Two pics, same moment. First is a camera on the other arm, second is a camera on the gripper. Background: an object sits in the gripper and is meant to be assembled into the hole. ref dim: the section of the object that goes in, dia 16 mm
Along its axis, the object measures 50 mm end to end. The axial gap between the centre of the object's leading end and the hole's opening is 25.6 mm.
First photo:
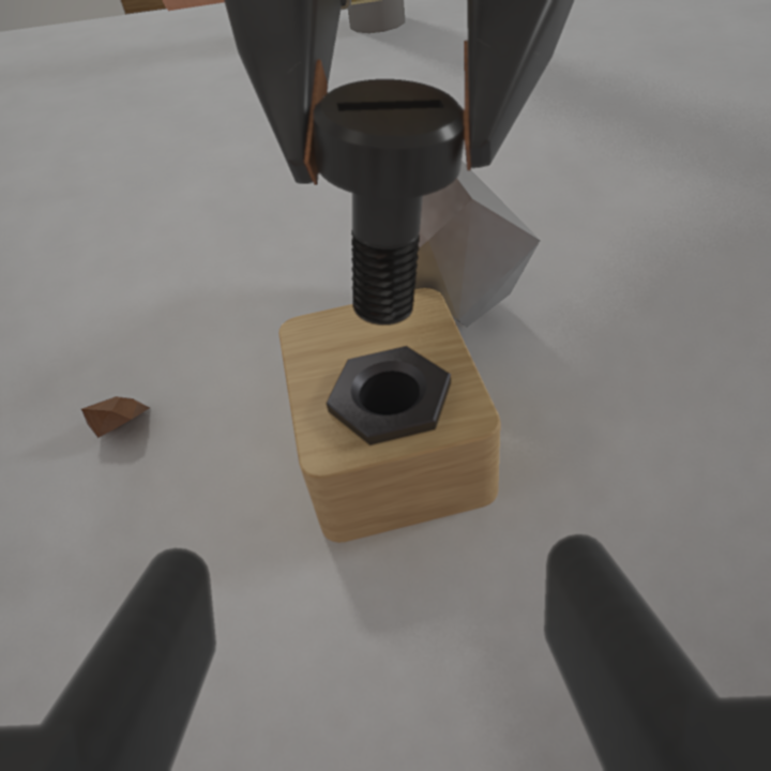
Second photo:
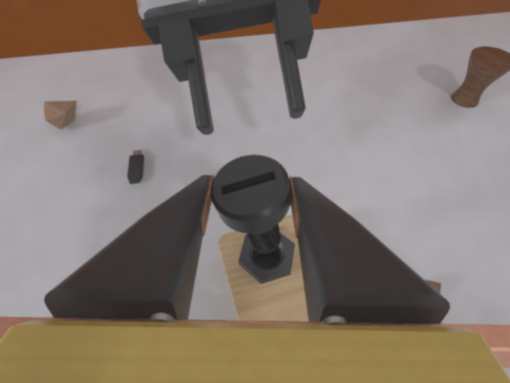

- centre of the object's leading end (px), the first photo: (383,307)
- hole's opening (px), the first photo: (388,387)
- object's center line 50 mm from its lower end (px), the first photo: (390,107)
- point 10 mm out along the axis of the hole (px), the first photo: (384,361)
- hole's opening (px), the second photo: (267,252)
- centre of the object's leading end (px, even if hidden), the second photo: (265,239)
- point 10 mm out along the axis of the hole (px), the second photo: (267,245)
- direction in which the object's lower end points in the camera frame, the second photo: [0.16, 0.55, 0.82]
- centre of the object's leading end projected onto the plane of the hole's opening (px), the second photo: (265,258)
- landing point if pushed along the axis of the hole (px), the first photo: (393,378)
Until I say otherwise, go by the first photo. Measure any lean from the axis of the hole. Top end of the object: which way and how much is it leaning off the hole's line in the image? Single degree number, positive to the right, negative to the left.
8°
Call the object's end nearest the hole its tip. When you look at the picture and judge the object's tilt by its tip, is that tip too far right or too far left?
The tip is too far left.
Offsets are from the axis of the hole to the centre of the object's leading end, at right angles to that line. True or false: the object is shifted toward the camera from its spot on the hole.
False
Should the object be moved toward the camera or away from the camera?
toward the camera
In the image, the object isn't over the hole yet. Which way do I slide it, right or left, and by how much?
Left, 1.6 mm
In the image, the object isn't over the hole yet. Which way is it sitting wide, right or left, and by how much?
Right, 1.6 mm
